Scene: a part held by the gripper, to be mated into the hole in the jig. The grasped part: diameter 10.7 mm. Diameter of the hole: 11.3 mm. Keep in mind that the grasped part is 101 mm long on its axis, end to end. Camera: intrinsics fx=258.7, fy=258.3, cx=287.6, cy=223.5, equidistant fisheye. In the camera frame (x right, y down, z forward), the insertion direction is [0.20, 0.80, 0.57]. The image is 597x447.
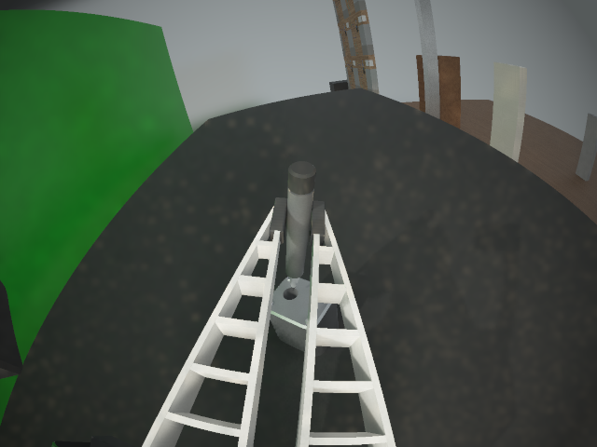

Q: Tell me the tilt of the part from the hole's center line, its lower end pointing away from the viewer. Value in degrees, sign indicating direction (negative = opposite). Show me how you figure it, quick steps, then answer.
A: Lower end at [293, 289]
50 mm back along its center line: [296, 247]
If it were straight, that would be at [276, 233]
The difference has a component of 15.4 px toward the viewer
At about 1.14 px/mm, that's 15.4 / 1.14 = 13.5 mm
Its top leans asin(13.5 / 50) = 16° that way, so its lower end points away from the viewer
So: +16
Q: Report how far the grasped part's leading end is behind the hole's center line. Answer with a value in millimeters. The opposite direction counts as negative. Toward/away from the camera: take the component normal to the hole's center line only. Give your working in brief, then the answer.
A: Lower end at [293, 289], hole at [290, 293]
Gap along the axis ≈ 9.4 mm
Pushed straight in, it lands at [295, 298]
Its miss has a component of 5.7 px toward the viewer
Scale that way ≈ 1.06 px/mm
Offset = 5.7 / 1.06 = 5.4 mm
So: -5.4
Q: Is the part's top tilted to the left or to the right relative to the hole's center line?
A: Right
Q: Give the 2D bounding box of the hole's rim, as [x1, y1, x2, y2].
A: [282, 287, 298, 299]
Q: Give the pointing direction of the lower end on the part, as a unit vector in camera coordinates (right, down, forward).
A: [-0.02, 0.66, 0.75]
